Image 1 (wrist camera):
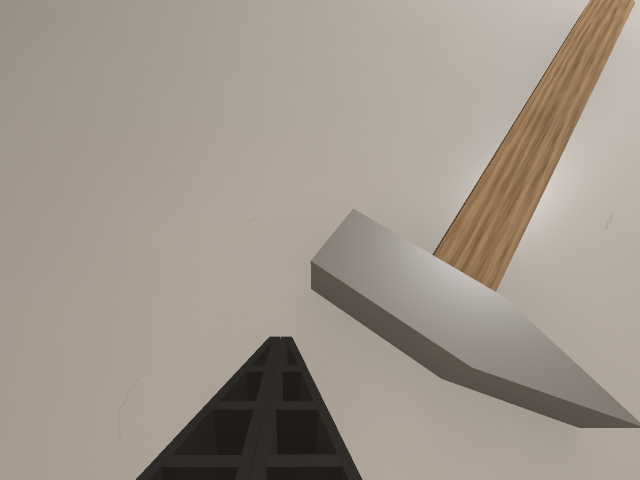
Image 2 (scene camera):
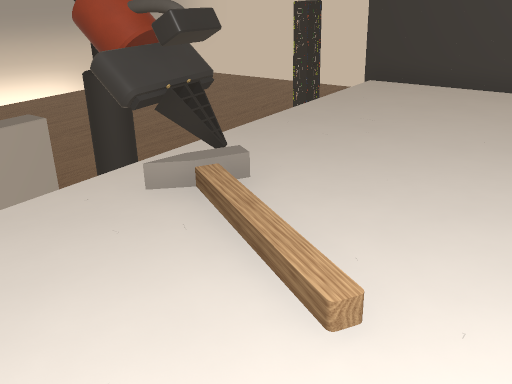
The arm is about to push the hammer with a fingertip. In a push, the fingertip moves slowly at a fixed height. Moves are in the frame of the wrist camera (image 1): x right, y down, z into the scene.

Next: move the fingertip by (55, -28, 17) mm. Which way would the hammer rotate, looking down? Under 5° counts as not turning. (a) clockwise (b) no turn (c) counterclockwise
a
